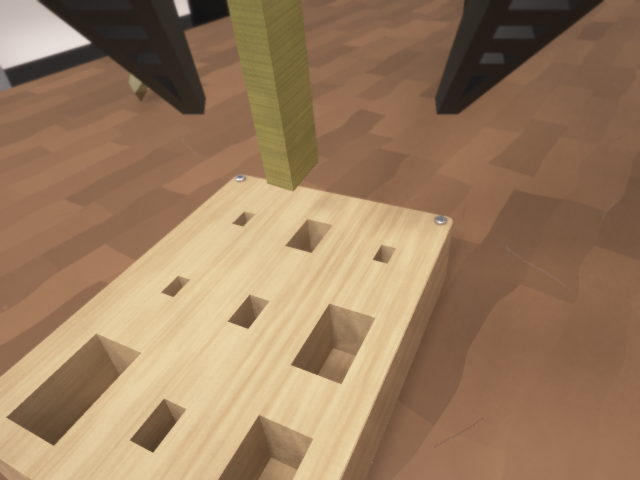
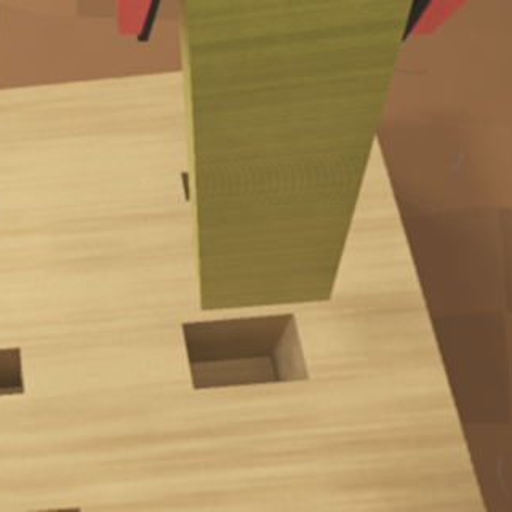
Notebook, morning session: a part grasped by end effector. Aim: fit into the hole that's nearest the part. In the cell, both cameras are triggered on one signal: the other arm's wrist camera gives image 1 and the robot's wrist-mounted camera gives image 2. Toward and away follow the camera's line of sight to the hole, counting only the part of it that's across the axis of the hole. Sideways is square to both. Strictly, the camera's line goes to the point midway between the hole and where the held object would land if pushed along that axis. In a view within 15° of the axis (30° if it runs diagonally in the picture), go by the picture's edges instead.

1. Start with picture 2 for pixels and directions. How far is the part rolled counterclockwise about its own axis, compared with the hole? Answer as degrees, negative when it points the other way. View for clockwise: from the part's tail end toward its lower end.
-3
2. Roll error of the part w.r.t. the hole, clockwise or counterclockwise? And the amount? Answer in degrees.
Clockwise, 3°
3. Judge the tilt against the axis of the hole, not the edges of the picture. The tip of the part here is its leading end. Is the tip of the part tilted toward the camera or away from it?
away
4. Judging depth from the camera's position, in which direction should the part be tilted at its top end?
Away from the camera's position
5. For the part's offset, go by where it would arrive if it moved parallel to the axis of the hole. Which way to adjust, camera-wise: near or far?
Near.
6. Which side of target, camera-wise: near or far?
Far.
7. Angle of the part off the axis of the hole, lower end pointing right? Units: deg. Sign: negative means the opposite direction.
+5
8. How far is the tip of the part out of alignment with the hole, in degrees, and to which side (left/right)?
5 degrees, right
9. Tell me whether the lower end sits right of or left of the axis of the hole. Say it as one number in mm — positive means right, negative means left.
-3.4
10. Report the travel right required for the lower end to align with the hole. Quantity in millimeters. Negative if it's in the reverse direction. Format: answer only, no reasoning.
+3.4
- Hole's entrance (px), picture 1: (309, 235)
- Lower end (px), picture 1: (293, 172)
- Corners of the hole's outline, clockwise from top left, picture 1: (307, 219), (332, 225), (311, 253), (285, 245)
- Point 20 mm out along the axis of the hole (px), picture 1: (305, 199)
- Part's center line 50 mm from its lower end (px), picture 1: (274, 57)
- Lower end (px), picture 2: (259, 270)
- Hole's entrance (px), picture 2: (244, 351)
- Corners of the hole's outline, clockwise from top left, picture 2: (181, 323), (293, 313), (309, 379), (193, 389)
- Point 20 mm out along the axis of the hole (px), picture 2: (260, 316)
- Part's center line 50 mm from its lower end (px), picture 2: (270, 156)
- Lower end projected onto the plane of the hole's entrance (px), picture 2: (231, 335)
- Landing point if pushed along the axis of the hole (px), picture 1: (301, 235)
